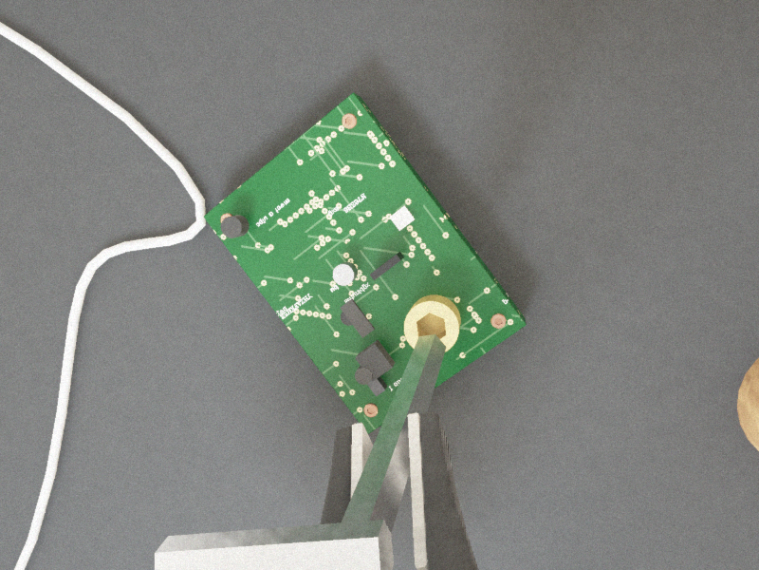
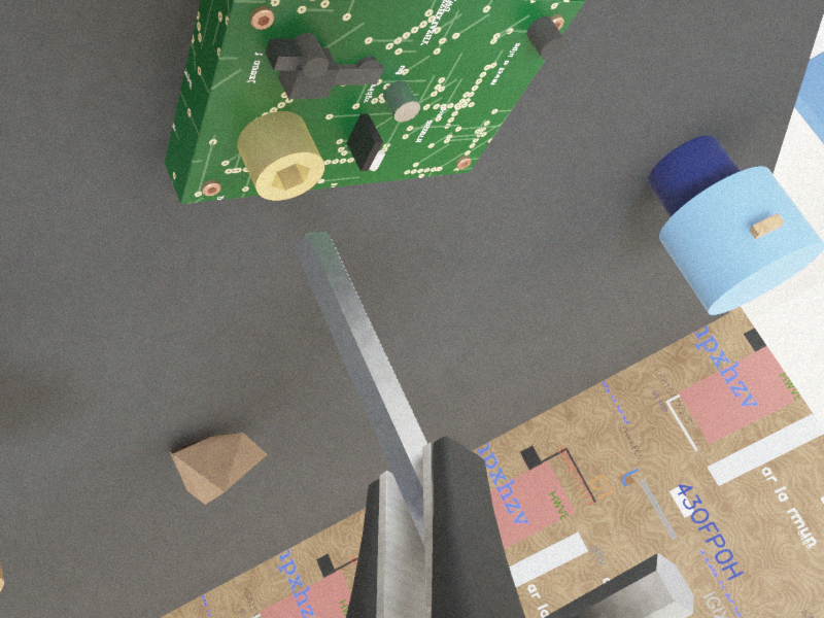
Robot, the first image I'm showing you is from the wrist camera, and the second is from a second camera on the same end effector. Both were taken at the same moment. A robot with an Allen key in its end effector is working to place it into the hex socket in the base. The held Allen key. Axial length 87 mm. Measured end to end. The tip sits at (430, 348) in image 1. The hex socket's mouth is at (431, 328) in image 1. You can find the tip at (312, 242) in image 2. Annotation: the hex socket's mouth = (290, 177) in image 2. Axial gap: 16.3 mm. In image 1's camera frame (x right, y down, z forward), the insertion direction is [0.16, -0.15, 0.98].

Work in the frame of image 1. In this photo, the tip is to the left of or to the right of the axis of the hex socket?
right
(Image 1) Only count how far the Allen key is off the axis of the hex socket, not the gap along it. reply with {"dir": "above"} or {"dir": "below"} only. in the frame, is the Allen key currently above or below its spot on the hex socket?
{"dir": "below"}
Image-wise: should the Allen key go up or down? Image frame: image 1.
Up
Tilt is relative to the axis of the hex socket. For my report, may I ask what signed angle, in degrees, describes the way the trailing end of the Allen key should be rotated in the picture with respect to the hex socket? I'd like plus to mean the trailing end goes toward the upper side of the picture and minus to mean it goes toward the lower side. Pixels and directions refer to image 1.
+7°
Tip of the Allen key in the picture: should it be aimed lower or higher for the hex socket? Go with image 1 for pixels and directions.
lower
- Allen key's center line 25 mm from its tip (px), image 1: (416, 388)
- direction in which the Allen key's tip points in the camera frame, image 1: [0.19, -0.27, 0.94]
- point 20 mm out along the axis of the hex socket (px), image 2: (328, 257)
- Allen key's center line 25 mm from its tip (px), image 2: (360, 347)
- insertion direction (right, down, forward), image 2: [-0.42, -0.84, 0.35]
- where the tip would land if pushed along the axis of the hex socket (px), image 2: (282, 177)
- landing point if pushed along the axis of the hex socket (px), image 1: (435, 334)
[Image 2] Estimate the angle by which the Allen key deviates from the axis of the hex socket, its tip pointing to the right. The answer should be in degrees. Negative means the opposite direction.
0
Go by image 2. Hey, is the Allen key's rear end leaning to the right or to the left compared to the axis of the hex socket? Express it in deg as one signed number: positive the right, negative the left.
0
